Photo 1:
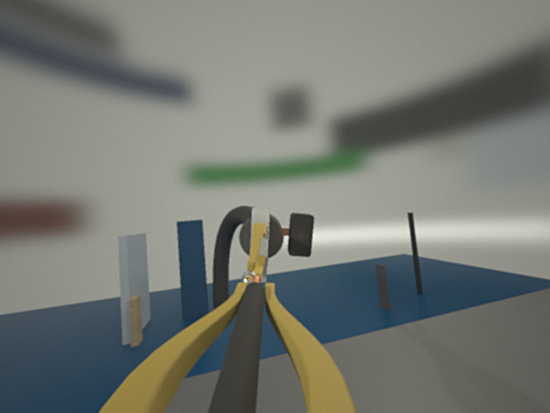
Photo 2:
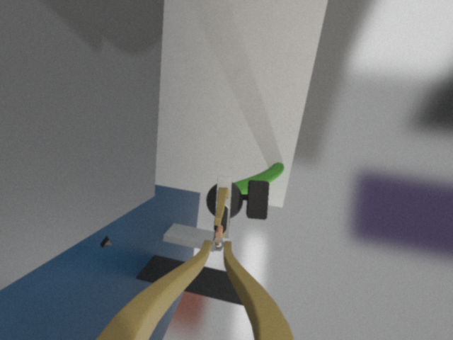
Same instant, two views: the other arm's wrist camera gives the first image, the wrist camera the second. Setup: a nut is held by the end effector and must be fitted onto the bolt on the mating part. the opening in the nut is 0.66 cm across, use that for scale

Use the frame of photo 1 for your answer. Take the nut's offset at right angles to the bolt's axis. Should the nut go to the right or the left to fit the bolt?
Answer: It should go to the right.

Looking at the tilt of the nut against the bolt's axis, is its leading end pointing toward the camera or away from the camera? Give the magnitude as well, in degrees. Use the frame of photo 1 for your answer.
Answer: Hard to tell from this view: somewhere between 31 degrees toward and 4 degrees away. A closer look or another angle would help.
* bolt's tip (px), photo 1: (257, 279)
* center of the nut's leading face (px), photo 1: (248, 278)
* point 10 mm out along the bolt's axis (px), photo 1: (257, 274)
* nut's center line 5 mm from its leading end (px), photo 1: (249, 276)
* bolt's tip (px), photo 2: (218, 235)
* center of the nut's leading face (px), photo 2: (218, 243)
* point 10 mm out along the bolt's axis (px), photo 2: (217, 239)
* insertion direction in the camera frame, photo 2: [0.03, 0.02, 1.00]
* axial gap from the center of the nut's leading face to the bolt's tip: 0.000 m
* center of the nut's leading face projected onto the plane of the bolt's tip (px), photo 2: (218, 242)
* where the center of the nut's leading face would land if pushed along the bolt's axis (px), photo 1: (248, 279)
